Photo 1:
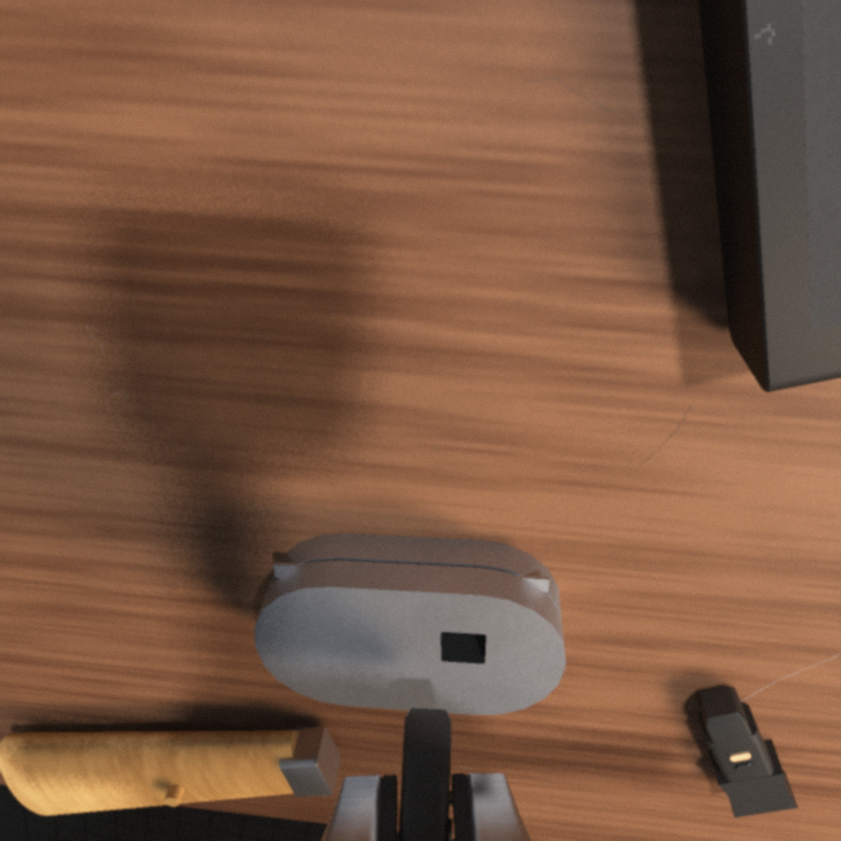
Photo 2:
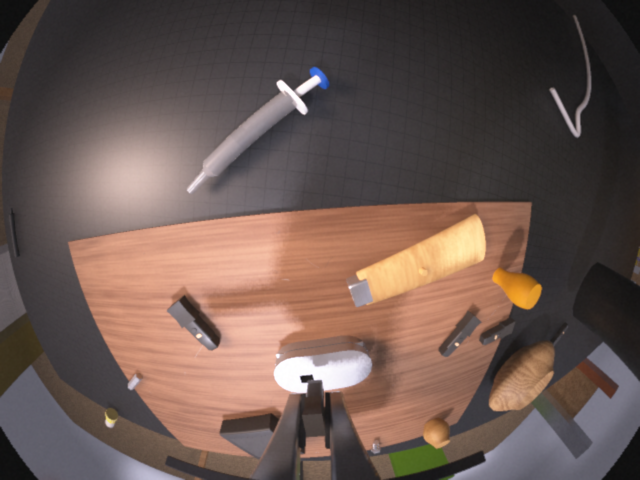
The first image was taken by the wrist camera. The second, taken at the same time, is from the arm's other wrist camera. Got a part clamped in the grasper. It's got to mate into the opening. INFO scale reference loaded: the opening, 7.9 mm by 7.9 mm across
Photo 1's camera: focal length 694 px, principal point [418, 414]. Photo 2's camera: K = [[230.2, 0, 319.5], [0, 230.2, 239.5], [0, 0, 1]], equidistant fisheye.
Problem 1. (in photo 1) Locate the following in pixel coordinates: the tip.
[428, 713]
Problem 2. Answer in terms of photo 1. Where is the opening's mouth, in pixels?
[463, 648]
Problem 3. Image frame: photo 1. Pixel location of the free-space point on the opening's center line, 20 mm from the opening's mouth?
[458, 756]
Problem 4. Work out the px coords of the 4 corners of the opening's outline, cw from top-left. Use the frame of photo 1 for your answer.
[440, 631], [486, 634], [485, 664], [440, 661]
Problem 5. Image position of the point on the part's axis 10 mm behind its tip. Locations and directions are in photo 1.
[426, 779]
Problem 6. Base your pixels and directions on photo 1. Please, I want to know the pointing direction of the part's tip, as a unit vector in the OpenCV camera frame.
[0.05, -0.79, 0.61]
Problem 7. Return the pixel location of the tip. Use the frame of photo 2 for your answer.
[315, 384]
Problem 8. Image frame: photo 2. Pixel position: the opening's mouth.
[307, 379]
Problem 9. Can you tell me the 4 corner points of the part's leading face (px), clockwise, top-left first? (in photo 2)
[309, 380], [320, 379], [322, 388], [311, 389]
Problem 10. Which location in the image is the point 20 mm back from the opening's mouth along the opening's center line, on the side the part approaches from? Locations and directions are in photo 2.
[308, 406]
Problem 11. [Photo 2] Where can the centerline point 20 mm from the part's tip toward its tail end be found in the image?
[315, 405]
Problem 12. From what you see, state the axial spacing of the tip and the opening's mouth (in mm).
9
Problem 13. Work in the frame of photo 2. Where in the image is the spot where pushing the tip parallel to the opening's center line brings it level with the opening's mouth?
[314, 371]
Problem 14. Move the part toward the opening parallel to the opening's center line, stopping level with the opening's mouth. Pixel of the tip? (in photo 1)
[433, 666]
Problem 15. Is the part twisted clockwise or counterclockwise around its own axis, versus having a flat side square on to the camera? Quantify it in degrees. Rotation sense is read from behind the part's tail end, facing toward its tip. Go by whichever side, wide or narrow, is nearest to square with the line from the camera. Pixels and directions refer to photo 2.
Can't tell exactly from this view: somewhere between 3° counterclockwise and 32° counterclockwise. I'd look again from closer, or from another side.
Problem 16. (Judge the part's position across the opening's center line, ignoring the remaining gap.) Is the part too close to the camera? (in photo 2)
Yes.
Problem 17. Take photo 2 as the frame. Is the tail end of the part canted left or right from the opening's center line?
left
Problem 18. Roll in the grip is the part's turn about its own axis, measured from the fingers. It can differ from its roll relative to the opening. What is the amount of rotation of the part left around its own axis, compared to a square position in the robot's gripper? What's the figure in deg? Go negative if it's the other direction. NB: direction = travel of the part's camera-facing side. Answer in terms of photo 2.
1
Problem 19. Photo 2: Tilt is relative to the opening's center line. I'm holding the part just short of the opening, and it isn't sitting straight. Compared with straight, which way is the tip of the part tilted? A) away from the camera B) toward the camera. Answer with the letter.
A
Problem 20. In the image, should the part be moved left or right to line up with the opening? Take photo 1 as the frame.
Right
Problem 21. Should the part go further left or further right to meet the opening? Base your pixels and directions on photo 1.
right
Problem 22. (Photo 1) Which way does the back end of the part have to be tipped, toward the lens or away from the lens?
Toward the lens
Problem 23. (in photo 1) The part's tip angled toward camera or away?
toward
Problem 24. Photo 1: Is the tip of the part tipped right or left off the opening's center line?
left
